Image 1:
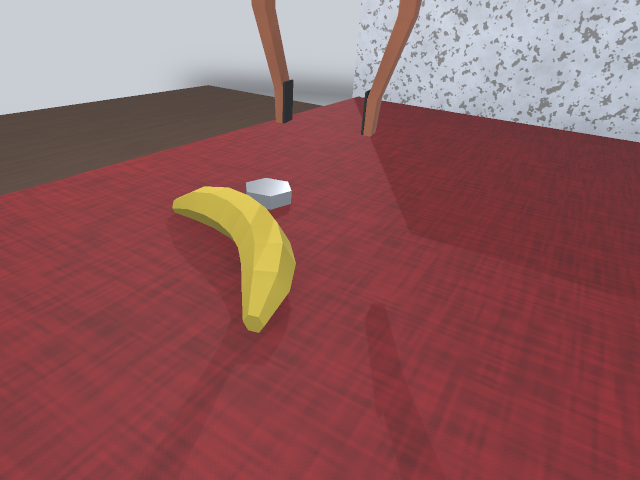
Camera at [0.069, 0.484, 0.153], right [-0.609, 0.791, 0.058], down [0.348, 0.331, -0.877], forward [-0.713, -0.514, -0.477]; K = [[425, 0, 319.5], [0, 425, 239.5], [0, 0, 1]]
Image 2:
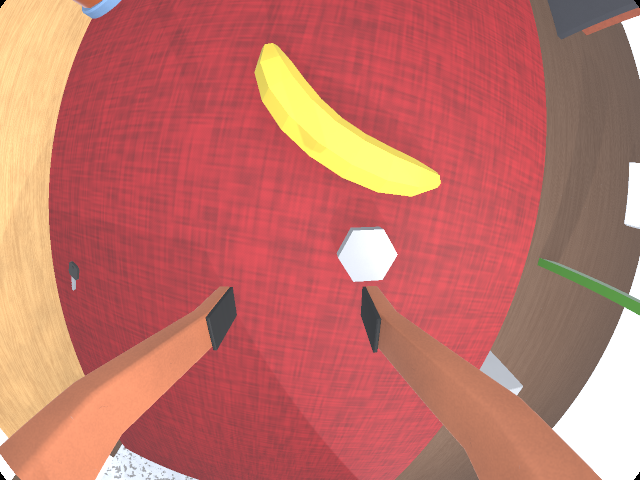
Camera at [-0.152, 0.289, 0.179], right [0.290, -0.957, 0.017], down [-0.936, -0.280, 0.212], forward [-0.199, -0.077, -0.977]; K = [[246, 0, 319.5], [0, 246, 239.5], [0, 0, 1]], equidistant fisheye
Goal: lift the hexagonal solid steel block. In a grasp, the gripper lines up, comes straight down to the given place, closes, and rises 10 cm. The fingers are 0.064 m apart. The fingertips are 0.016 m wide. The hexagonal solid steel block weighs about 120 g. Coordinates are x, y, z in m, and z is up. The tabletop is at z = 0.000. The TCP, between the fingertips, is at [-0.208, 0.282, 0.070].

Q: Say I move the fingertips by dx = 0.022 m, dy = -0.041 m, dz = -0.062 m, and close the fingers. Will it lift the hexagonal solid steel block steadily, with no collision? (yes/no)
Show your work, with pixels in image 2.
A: Open fingertips: [321, 252] and [405, 250]
Their height above the table: 0.008 m
Way in: clear.
The fingers overlap it by 0.005 m from their tips.
Width at the pads: 0.043 m
Once gripped, the pads press on it head-on.
Weight: about 120 g
Center of mass: [366, 253], 0.002 m horizontally from the middle of where it's gripped
The pads can hold that.
Answer: yes

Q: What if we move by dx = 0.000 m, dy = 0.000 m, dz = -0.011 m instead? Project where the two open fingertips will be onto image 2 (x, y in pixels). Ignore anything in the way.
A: [241, 292] and [357, 292]

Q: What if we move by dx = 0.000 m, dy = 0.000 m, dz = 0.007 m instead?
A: [231, 307] and [363, 307]

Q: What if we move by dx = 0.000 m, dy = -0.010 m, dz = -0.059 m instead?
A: [271, 269] and [359, 268]
